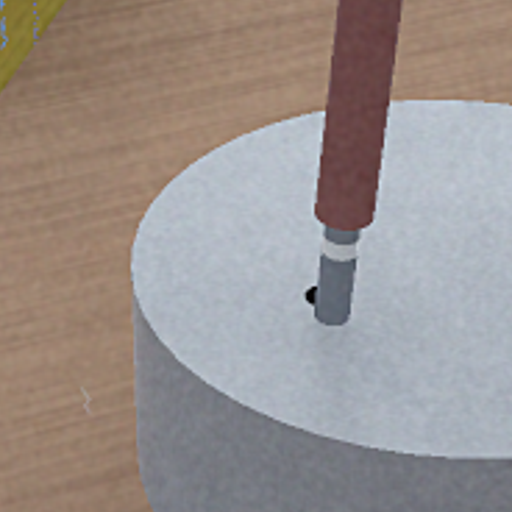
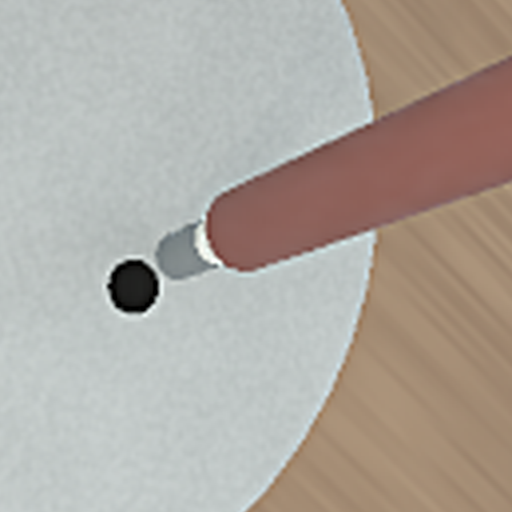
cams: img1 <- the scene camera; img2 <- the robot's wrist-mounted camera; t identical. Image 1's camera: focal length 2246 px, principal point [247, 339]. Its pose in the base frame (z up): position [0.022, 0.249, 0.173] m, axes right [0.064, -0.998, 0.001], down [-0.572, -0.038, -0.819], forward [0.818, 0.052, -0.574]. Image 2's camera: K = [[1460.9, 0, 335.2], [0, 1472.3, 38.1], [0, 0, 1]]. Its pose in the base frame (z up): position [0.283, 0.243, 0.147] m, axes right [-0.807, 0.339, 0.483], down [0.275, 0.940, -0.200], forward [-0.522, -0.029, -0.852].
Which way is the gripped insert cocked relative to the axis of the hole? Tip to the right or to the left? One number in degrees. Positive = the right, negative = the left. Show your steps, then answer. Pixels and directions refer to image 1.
Tip at [331, 316]
30 mm back along its center line: [359, 87]
If it were straight, that would be at [338, 83]
The difference has a component of 21.8 px to the right
At about 9.41 px/mm, that's 21.8 / 9.41 = 2.3 mm
Its tail end leans asin(2.3 / 30) = 4° that way, so its tip points to the left
Answer: -4
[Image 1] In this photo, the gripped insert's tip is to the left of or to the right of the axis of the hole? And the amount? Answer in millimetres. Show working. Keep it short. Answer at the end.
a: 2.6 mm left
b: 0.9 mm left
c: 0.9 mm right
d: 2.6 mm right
Tip at [331, 316], hole at [324, 296]
Gap along the axis ≈ 0.3 mm
Pushed straight in, it lands at [331, 318]
Its miss has a component of 7.9 px to the right
Scale that way ≈ 8.7 px/mm
Offset = 7.9 / 8.7 = 0.9 mm
Answer: c
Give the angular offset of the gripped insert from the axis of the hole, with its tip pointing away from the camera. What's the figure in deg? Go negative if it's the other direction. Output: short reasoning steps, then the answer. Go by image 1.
If it were straight, the gripped insert would be seen about 56° from end-on
It's seen about 55° from end-on
Its tail end leans 56 - 55 = 1° nearer to the camera, so its tip points further from the camera
Answer: 1
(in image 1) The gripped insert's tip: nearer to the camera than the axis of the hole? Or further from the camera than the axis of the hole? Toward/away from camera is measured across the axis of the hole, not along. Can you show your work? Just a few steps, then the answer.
Image 1: tip at [331, 316], hole at [324, 296]
Image 2: tip at [176, 256], hole at [133, 286]
Let g be the gap along the axis, d the offset away from image 1's camera, and s the offset to the right in image 1
s ≈ 0.9 mm
In image 1 it looks -2.3 mm out along the axis: 0.83 g + 0.56 d = -2.3
In image 2 it looks 4.0 mm out along the axis: 0.37 g - 0.9 d - 0.22 s = 4.0
Solving: g = 0.3 mm, d = -4.5 mm
Answer: nearer
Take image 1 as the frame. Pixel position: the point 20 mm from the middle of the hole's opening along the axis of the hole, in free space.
[328, 146]
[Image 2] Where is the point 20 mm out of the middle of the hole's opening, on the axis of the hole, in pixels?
[233, 271]
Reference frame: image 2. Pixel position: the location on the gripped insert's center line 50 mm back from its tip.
[502, 123]
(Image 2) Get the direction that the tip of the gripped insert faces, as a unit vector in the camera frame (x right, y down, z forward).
[-0.47, 0.28, 0.84]
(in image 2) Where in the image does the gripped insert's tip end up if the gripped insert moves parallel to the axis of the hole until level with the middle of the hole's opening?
[175, 256]
